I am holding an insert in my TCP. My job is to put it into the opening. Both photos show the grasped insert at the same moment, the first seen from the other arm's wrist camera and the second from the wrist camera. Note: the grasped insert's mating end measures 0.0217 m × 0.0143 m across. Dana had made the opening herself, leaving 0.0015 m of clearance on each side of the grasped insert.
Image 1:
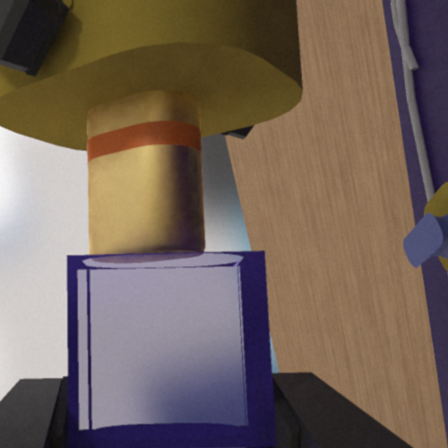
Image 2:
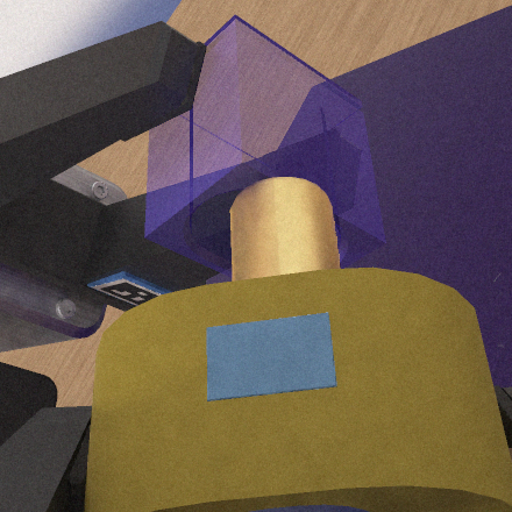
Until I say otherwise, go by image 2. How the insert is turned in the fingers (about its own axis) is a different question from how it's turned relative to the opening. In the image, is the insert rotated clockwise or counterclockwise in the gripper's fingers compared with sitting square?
counterclockwise
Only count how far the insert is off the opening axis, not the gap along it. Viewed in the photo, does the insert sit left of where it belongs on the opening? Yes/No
No
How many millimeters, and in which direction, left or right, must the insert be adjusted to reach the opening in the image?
2.7 mm, left
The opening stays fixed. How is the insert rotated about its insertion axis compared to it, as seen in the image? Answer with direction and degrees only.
clockwise 38 degrees
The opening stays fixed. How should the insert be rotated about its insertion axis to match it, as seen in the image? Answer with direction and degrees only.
counterclockwise 38 degrees
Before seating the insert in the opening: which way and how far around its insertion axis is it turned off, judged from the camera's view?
clockwise 38°
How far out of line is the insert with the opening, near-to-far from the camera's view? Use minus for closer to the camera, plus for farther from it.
-5.9 mm
